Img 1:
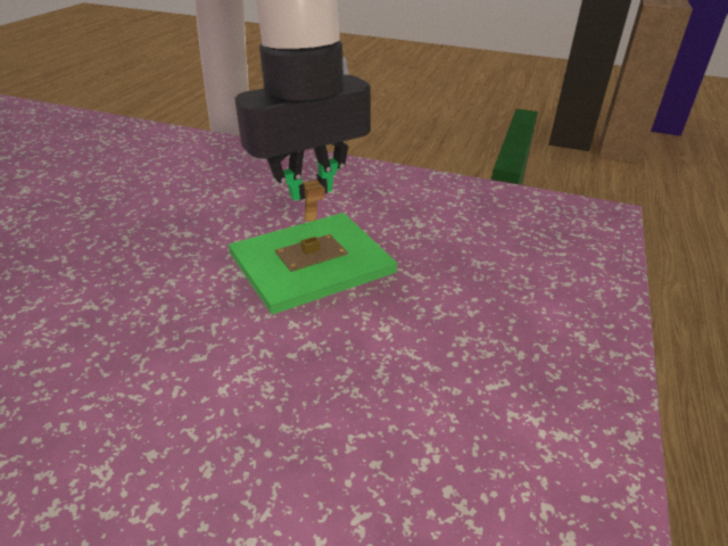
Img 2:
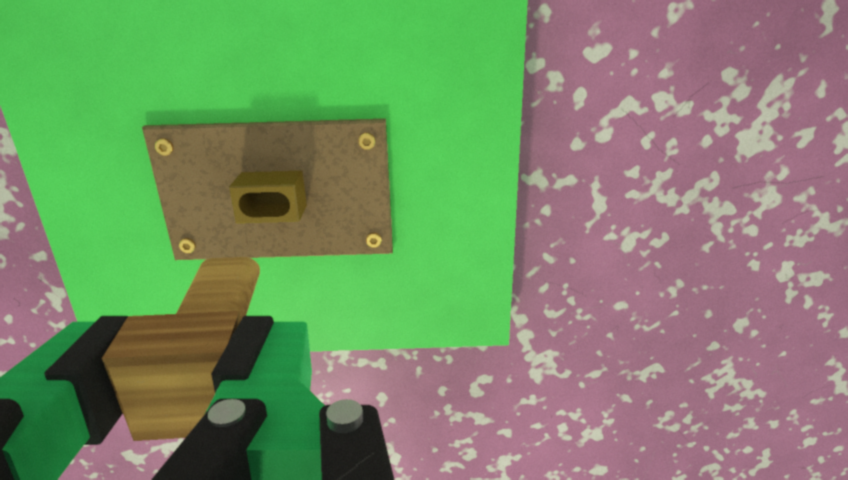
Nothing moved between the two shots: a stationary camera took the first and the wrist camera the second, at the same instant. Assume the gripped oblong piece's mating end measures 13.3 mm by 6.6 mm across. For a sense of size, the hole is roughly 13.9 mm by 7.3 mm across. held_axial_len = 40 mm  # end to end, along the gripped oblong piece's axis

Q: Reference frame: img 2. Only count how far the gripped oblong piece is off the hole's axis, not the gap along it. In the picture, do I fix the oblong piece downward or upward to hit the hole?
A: Fix it upward in the picture.
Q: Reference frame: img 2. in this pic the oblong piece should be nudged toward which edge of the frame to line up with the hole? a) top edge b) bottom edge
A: a
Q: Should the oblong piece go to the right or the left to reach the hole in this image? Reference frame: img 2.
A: The right
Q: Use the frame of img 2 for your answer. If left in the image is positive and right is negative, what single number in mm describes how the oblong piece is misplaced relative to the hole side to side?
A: +1.2 mm
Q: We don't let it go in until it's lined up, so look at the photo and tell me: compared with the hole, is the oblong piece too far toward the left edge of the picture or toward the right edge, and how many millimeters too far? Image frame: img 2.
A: Toward the left edge, 1.2 mm
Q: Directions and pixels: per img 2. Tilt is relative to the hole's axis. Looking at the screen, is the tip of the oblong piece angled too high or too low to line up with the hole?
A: Too high
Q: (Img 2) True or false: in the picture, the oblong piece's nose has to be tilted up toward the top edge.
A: False
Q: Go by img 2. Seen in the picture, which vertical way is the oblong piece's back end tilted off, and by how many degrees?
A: Down, 4°
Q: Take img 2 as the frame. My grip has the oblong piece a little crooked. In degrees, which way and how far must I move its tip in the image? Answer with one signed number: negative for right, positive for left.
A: -4°
